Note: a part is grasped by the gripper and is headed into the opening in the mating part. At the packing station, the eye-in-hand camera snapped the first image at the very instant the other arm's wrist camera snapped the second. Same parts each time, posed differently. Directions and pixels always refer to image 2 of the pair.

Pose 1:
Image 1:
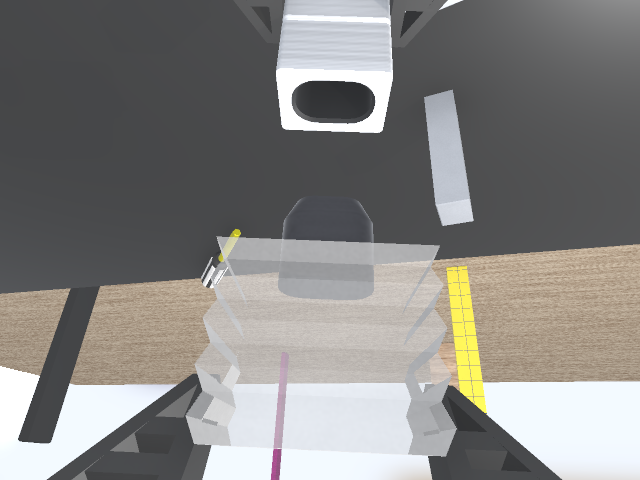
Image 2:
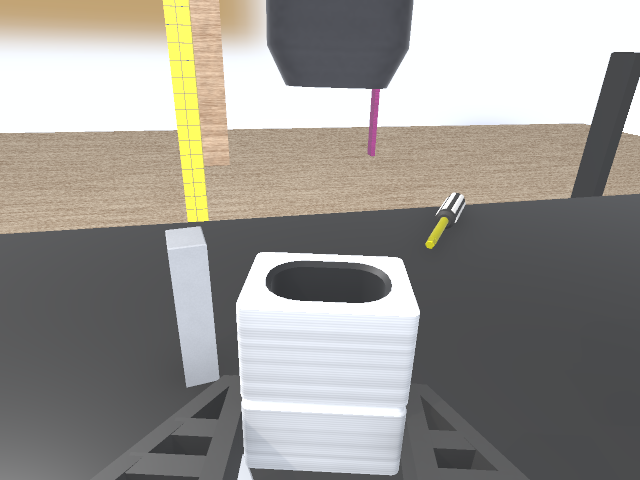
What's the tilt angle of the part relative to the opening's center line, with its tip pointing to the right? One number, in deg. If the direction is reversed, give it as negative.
0.0
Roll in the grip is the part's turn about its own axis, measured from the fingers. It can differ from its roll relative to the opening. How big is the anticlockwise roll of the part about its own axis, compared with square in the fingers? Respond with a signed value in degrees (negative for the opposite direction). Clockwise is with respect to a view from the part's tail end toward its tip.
0.0
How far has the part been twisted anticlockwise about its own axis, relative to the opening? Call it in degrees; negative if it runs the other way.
0.0
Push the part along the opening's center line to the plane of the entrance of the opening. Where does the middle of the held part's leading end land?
[328, 279]
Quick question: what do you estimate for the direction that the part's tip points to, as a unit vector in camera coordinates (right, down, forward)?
[-0.03, 0.92, 0.38]

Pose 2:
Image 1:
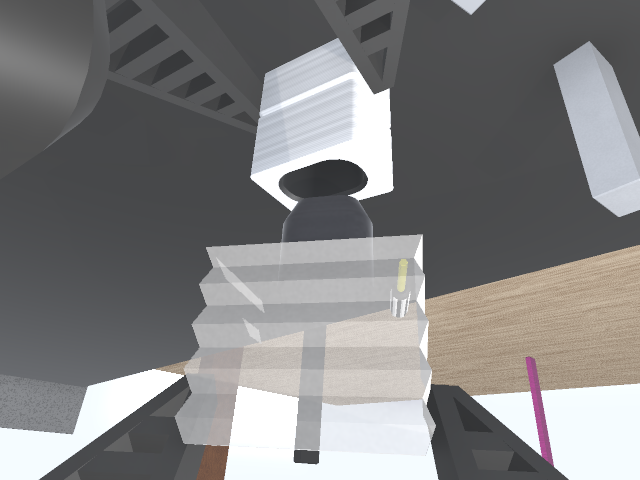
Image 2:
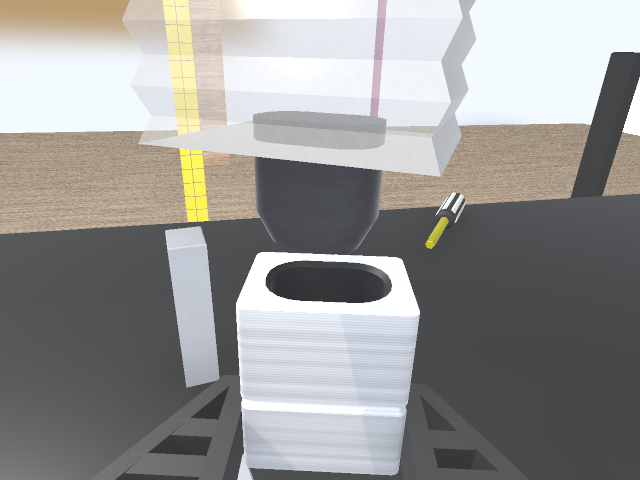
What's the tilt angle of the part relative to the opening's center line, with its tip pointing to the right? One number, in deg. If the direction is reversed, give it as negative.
0.0
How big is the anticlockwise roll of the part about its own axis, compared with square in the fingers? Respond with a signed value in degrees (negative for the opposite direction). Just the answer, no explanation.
12.4
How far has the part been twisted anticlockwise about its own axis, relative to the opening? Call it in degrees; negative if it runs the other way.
-18.9
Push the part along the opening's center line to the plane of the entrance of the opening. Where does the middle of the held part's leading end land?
[315, 280]
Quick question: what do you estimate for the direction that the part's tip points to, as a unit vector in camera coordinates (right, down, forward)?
[-0.03, 0.92, 0.38]

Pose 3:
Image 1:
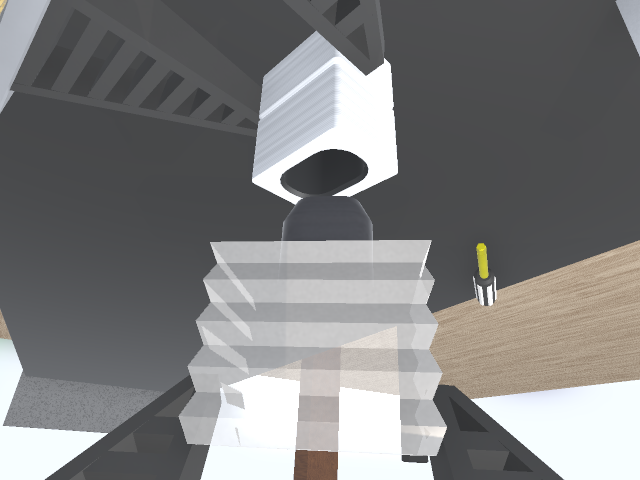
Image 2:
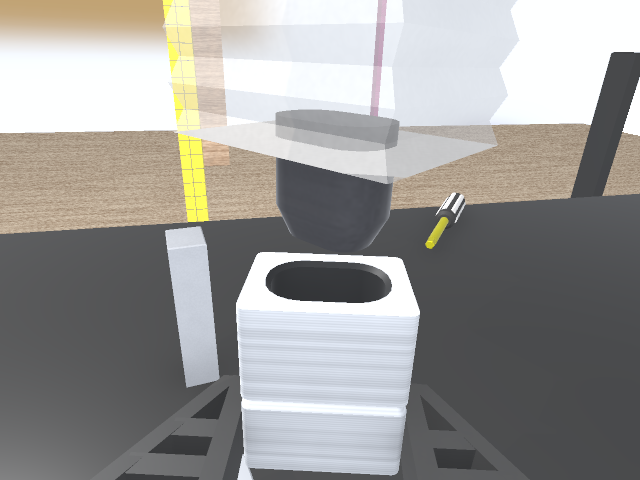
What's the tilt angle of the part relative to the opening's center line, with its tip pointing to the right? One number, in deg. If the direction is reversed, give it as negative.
-0.5
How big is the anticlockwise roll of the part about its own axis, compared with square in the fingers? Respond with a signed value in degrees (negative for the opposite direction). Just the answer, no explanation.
6.3
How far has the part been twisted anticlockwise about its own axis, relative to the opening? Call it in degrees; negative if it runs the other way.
-38.5
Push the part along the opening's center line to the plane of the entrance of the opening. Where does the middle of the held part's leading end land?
[328, 274]
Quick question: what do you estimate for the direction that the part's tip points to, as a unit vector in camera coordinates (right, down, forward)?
[-0.03, 0.92, 0.40]
